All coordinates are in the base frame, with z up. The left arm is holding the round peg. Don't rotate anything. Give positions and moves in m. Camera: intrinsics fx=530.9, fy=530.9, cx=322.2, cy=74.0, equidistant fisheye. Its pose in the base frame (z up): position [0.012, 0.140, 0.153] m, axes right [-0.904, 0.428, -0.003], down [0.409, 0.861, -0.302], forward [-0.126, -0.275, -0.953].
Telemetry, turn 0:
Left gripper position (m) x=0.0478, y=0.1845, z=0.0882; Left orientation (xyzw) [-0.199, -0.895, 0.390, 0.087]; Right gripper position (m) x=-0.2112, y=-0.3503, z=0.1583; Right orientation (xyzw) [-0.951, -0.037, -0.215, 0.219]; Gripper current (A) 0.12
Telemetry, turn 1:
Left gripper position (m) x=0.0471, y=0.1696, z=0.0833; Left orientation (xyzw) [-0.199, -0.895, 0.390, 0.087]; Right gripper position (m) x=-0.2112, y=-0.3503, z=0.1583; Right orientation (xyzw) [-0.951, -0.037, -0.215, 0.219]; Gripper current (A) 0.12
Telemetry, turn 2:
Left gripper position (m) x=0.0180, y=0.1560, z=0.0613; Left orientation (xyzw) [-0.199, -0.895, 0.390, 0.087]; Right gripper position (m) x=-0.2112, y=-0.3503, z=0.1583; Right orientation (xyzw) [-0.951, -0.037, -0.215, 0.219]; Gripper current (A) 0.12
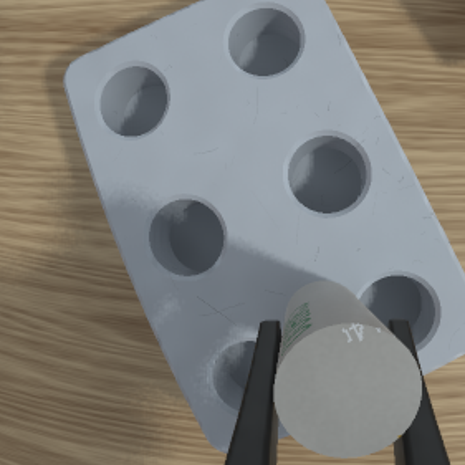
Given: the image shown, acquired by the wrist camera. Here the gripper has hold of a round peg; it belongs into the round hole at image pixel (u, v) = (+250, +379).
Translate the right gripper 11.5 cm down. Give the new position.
x=-0.2112, y=-0.3503, z=0.0433

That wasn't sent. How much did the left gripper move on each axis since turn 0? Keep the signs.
x=-0.0298, y=-0.0285, z=-0.0269

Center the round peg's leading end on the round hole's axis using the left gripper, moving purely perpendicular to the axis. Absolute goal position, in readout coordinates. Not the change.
x=0.0404, y=0.1631, z=0.0613

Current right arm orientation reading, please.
[-0.951, -0.037, -0.215, 0.219]
